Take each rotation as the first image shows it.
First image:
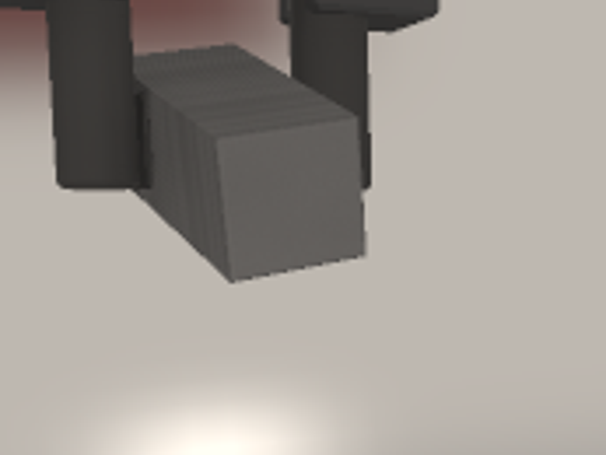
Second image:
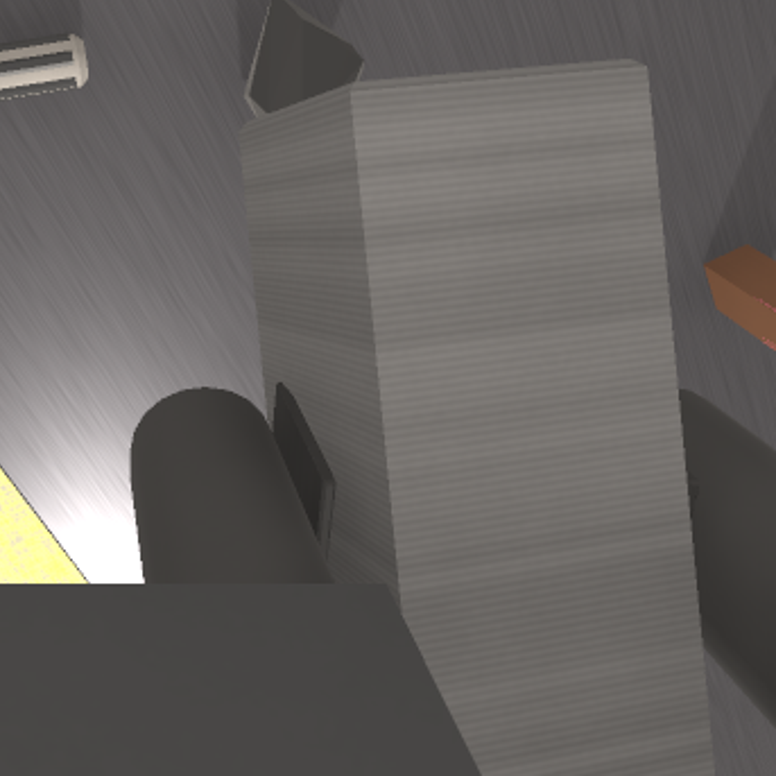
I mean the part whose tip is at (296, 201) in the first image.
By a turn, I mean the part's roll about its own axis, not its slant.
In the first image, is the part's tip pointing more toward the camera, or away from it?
Toward
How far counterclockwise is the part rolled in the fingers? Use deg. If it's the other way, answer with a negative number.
8
